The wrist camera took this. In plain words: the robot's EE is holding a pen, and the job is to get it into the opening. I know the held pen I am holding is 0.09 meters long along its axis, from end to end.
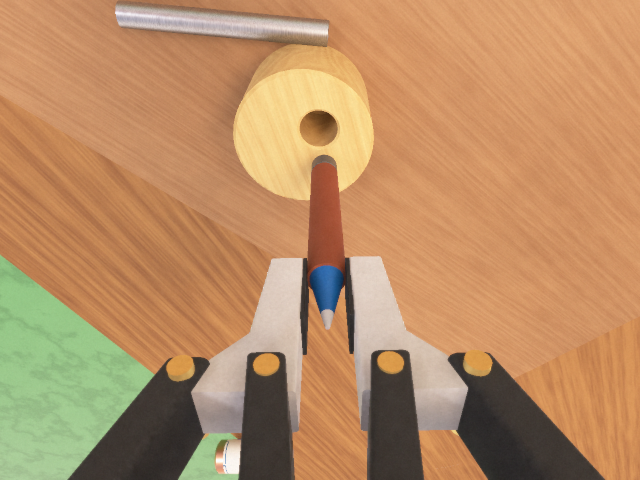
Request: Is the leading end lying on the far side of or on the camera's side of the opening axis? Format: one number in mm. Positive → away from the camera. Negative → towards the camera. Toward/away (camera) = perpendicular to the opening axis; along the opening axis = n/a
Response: 13.8
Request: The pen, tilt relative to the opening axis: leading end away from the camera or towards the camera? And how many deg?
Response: 6 deg away
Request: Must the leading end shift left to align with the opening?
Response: Yes
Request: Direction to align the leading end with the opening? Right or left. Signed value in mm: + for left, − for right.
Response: 2.9
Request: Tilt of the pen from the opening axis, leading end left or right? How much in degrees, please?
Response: 1 deg left
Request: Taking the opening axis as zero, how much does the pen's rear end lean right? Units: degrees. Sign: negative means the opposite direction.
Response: 1
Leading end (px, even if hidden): (324, 165)
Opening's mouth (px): (318, 130)
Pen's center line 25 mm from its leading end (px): (324, 193)
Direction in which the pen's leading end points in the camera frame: [0.00, -0.54, 0.84]
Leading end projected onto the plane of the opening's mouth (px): (324, 162)
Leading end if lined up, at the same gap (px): (318, 132)
